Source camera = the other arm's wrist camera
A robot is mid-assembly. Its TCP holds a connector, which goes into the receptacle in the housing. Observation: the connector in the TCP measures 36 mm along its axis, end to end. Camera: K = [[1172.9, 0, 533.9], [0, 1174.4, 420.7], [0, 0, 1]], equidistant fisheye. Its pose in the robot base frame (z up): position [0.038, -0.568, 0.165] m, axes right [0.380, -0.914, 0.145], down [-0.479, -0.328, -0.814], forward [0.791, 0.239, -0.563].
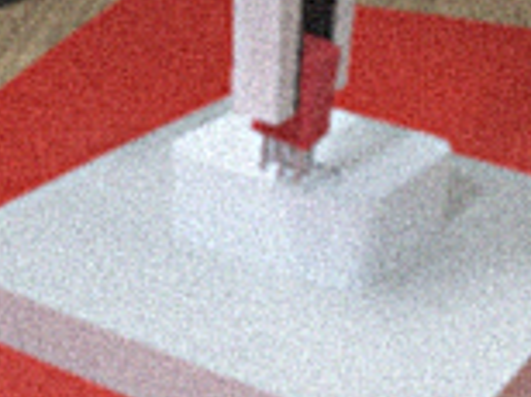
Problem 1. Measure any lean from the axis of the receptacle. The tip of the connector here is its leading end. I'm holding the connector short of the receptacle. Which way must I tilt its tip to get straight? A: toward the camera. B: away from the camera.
A
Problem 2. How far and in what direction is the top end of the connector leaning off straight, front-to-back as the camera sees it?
9° toward the camera
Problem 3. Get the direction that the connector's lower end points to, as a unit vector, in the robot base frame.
[0.10, 0.13, -0.99]
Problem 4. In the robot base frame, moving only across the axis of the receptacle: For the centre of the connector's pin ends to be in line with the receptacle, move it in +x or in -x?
+x
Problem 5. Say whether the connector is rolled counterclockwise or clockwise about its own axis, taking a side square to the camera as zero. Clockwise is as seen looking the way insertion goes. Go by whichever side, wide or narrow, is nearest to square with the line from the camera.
Clockwise
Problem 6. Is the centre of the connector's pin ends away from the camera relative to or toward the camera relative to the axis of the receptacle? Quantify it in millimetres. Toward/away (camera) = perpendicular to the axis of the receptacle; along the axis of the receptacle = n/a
Unclear from this view: probably between 12 mm toward and 2 mm toward. A closer look or another angle would help.
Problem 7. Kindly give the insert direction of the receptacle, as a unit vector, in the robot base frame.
[0.00, 0.00, -1.00]
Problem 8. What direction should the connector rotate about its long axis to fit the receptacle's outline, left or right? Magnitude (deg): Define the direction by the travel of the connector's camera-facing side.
Unclear from this view: somewhere between 16 deg left and 19 deg right. A closer look or another angle would help.
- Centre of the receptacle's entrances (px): [313, 169]
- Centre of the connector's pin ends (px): [285, 172]
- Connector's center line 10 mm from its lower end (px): [289, 138]
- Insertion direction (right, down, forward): [-0.15, 0.81, 0.56]
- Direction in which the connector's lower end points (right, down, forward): [-0.22, 0.71, 0.67]
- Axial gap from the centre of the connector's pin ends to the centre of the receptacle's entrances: 3 mm
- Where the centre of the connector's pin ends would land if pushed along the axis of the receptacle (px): [284, 183]
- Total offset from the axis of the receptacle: 12 mm
